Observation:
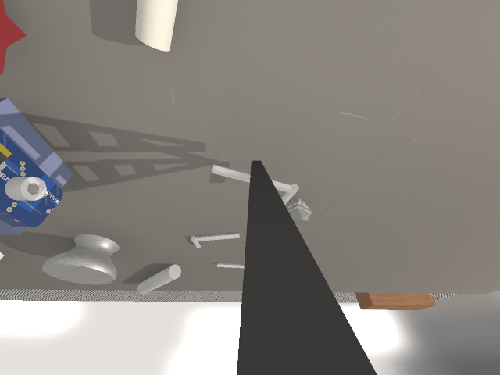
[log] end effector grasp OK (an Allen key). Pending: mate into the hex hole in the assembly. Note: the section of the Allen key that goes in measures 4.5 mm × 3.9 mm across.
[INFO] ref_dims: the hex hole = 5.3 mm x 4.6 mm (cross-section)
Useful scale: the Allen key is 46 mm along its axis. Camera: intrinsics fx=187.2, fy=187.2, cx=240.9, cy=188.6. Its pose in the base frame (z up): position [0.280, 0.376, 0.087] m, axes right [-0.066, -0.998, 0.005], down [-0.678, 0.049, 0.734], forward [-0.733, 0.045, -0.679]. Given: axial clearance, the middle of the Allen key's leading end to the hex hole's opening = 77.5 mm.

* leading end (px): [212, 168]
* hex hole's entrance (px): [34, 188]
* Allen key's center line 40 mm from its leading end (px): [287, 187]
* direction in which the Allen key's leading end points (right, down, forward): [-0.94, -0.23, -0.24]
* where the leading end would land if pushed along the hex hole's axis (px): [46, 167]
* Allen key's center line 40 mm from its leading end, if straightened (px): [296, 169]
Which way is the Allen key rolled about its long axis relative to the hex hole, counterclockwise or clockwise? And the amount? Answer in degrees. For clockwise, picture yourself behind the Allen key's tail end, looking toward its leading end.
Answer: counterclockwise, 2 degrees
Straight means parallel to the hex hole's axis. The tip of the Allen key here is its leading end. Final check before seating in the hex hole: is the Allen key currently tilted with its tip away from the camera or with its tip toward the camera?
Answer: It is tilted with its tip 13° toward the camera.
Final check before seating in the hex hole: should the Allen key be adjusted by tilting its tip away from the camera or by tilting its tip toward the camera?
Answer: It should be adjusted by tilting its tip 13° away from the camera.
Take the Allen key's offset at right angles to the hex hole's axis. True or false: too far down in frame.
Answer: False
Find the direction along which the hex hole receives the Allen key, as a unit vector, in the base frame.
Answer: [0.08, 1.00, 0.00]
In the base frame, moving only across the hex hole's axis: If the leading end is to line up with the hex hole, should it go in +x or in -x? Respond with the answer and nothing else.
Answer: -x
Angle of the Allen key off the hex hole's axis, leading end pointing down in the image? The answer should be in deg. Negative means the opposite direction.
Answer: -13
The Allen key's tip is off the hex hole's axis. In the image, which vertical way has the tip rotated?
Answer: Up
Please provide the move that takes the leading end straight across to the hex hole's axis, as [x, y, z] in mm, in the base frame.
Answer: [-3.1, 0.2, 10.9]
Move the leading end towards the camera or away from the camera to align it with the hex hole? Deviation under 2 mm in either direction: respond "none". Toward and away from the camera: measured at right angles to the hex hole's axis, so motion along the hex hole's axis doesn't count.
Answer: towards
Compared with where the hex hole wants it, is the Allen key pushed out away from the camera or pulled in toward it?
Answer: Pushed out
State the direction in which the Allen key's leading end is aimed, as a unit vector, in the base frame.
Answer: [0.39, 0.92, -0.01]
